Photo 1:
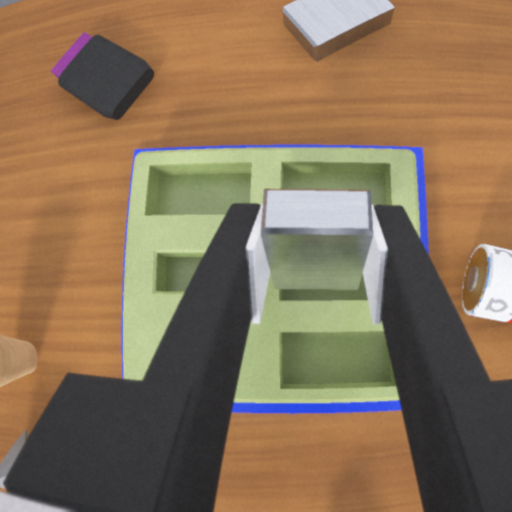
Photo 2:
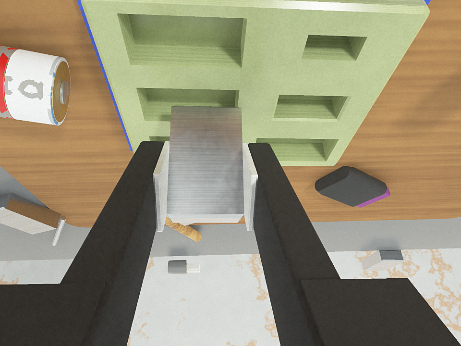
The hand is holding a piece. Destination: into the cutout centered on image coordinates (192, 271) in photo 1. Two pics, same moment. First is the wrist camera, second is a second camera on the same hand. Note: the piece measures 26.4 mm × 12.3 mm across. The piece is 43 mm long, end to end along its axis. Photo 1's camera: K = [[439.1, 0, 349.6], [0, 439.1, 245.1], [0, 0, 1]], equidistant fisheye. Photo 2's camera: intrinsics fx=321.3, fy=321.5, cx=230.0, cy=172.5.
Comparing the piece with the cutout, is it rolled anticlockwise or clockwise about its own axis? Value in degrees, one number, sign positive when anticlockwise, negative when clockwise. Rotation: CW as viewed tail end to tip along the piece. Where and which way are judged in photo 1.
-1
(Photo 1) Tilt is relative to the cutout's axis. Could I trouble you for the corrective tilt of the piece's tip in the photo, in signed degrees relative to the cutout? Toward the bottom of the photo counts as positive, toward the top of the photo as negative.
-14°
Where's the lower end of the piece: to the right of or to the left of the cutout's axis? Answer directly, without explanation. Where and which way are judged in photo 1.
right
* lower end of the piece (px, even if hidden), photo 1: (316, 272)
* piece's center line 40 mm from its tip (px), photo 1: (317, 214)
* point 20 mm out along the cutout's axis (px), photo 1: (175, 264)
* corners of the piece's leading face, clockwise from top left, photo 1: (280, 258), (353, 258), (353, 287), (279, 286)
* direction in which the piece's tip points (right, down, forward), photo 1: [-0.07, 0.41, 0.91]
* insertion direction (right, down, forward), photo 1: [-0.08, 0.17, 0.98]
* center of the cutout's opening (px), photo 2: (309, 109)
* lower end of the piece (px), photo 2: (206, 112)
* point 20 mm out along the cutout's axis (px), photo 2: (317, 148)
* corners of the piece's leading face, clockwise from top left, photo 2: (174, 105), (238, 106), (235, 118), (177, 117)
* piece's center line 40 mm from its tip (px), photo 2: (205, 212)
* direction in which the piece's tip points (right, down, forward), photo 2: [-0.01, -0.96, 0.29]
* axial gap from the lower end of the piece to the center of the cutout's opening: 3.4 mm
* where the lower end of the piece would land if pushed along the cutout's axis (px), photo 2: (206, 105)
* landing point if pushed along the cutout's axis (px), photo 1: (316, 273)
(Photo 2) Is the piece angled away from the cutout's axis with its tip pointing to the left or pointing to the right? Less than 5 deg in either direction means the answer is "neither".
neither
